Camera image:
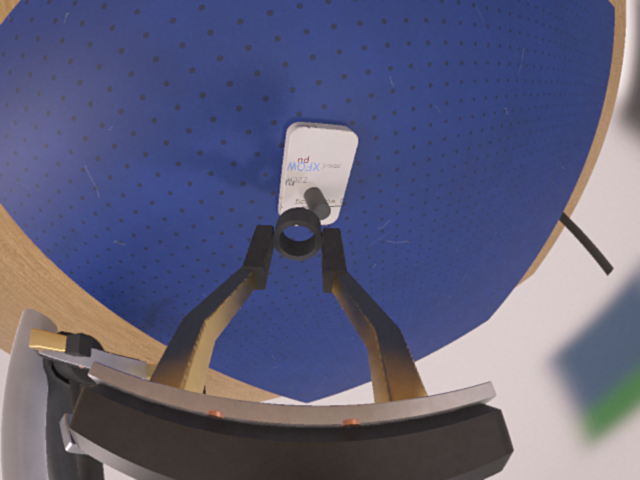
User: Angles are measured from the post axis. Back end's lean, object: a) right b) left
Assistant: b
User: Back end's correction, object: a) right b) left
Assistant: a
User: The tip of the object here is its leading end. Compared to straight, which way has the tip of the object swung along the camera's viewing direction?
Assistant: Away from the camera
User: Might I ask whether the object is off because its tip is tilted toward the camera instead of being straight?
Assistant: No
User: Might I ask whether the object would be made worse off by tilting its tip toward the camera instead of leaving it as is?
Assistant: No
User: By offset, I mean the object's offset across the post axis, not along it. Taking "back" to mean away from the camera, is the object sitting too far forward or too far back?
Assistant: too far forward
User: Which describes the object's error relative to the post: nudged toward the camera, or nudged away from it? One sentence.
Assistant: It's nudged toward the camera.
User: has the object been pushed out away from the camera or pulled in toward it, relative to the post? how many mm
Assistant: pulled in toward the camera, 6 mm
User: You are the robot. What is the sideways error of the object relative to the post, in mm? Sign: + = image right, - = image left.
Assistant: -15 mm
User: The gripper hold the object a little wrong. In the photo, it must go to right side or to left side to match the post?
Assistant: Right side
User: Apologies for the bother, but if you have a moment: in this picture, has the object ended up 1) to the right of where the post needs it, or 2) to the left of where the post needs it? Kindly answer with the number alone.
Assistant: 2
